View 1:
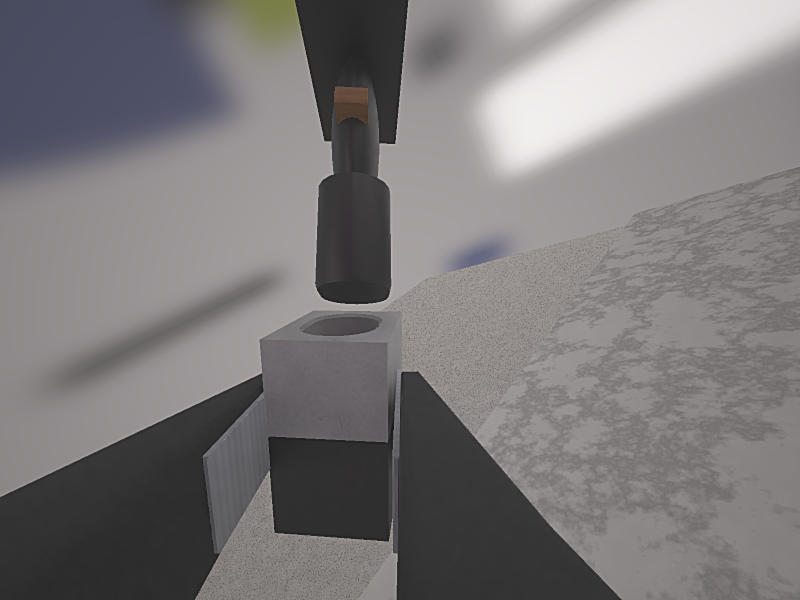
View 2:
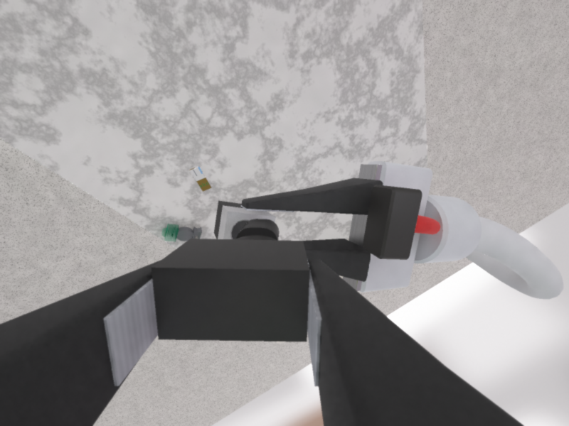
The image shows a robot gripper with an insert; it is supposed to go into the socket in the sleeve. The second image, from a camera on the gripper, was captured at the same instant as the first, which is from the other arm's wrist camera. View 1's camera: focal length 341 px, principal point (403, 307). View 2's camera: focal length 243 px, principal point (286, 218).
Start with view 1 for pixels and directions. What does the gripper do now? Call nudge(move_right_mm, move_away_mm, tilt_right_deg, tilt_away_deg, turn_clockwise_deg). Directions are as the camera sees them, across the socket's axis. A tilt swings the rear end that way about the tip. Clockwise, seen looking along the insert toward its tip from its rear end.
nudge(-2.8, 5.9, -2, -22, 10)
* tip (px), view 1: (354, 294)
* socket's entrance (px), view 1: (343, 323)
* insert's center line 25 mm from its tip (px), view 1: (355, 194)
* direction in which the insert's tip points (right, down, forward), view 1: [0.02, 0.98, -0.20]
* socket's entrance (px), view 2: (249, 233)
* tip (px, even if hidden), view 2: (261, 231)
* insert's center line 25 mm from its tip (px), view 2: (256, 243)
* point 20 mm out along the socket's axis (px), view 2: (257, 242)
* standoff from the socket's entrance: 8.0 mm
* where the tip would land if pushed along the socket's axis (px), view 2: (257, 228)
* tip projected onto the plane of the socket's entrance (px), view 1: (355, 328)
